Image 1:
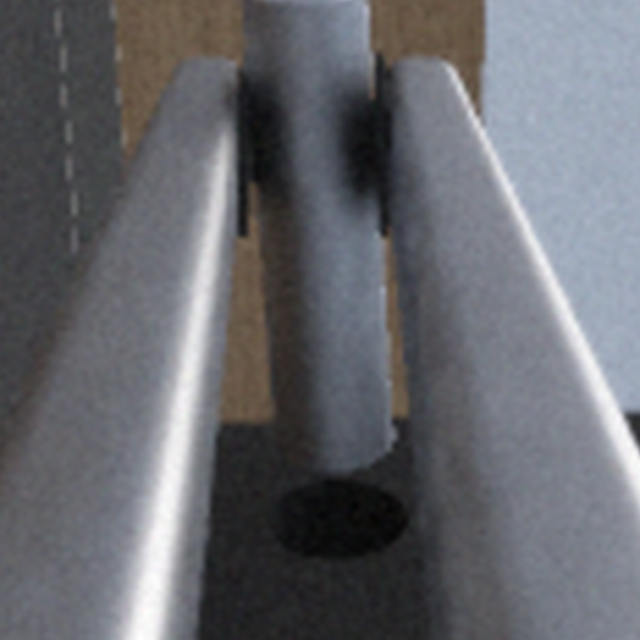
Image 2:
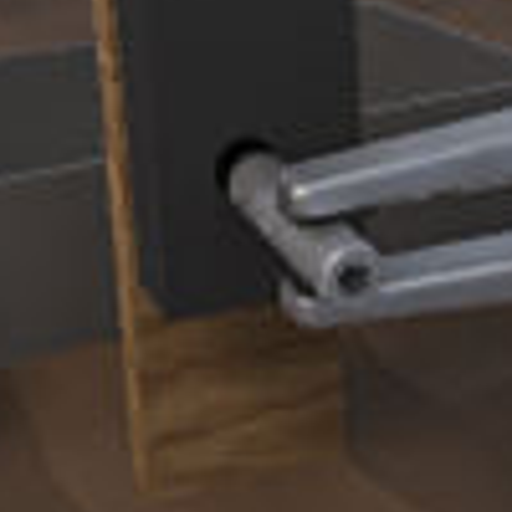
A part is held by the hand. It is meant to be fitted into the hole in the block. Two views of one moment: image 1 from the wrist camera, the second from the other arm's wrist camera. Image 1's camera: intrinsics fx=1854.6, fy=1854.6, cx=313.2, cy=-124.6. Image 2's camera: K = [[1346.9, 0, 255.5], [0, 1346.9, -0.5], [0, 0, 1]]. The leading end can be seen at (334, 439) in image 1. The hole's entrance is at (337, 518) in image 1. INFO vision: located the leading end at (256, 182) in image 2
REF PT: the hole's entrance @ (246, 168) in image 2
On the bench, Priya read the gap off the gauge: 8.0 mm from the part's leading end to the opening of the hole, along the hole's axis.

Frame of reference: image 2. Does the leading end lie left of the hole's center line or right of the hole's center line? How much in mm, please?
Left, 0.7 mm

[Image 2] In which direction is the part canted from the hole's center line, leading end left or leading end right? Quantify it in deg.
Left, 1°
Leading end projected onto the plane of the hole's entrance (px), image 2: (243, 169)
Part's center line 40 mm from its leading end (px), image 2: (340, 266)
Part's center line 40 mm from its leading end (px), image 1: (307, 41)

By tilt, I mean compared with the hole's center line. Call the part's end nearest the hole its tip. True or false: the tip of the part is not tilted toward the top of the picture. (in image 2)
False
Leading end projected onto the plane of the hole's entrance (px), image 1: (336, 514)
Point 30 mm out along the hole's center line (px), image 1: (330, 227)

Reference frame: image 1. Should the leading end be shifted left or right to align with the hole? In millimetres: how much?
Right, 0.1 mm
